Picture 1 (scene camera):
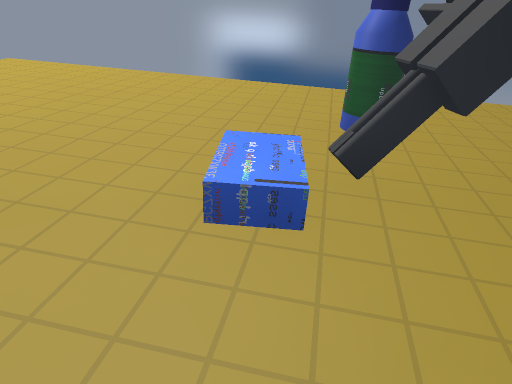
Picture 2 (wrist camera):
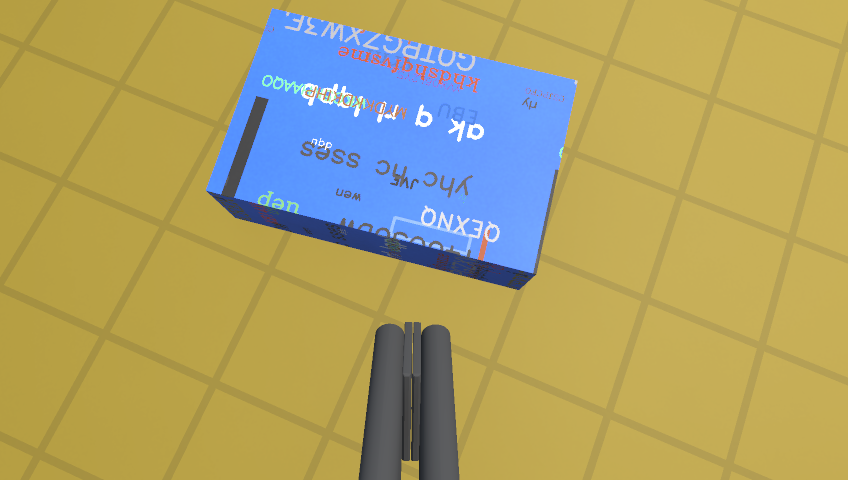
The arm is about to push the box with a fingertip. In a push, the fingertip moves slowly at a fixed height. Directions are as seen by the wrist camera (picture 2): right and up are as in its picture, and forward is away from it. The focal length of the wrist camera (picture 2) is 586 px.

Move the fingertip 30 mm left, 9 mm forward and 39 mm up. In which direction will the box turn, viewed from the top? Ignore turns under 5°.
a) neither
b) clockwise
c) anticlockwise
b

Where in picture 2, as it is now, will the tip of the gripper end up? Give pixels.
(285, 187)

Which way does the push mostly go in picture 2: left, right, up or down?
up
